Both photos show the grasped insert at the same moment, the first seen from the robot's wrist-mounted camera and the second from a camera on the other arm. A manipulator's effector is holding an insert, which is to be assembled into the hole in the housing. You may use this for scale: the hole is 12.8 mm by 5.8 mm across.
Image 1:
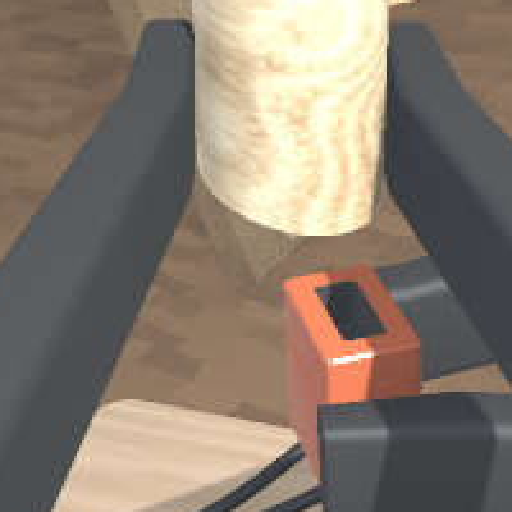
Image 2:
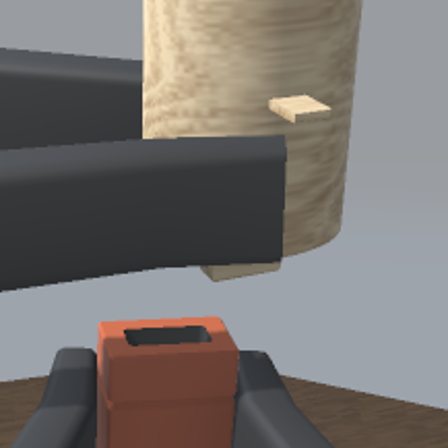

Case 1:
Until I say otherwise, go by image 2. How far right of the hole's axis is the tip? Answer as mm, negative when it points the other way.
10.2
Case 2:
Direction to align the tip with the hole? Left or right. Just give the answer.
Left
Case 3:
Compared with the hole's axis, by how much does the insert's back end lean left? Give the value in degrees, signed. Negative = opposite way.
2
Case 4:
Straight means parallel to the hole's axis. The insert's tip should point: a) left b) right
a
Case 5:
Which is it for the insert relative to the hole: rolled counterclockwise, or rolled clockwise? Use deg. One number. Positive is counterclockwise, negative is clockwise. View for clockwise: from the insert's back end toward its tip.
12
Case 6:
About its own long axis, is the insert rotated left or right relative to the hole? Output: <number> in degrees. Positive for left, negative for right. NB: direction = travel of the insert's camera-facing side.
-12
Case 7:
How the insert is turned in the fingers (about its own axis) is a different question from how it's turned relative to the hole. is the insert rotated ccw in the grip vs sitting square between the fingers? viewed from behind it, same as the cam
yes
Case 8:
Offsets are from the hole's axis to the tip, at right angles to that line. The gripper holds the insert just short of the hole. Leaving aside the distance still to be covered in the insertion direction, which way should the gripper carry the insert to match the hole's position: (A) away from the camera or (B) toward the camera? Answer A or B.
B
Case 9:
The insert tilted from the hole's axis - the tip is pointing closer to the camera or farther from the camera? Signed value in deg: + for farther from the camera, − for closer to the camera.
2
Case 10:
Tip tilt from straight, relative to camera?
2° away from the camera.
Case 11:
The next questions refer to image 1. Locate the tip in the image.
(287, 215)
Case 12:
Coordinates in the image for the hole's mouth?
(349, 309)
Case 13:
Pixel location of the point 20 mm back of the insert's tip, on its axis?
(287, 79)
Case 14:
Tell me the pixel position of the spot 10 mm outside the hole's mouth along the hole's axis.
(348, 242)
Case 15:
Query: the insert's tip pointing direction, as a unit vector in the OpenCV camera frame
[0.01, 0.91, 0.42]
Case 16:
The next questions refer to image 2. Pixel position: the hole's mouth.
(167, 335)
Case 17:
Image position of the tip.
(240, 270)
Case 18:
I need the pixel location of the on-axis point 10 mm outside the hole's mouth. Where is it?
(170, 273)
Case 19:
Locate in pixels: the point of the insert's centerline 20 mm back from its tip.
(246, 143)
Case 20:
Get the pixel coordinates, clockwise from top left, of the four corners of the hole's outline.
(122, 329), (204, 325), (213, 342), (129, 346)
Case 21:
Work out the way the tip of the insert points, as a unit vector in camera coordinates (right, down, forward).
[0.01, 0.88, 0.48]
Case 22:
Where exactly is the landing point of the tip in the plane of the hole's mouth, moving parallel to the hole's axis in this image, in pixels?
(236, 319)
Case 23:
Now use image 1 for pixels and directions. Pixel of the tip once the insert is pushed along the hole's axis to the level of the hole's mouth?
(290, 268)
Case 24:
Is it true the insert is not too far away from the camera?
No
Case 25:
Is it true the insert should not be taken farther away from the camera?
Yes
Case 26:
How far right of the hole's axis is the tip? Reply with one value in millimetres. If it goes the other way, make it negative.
-7.6
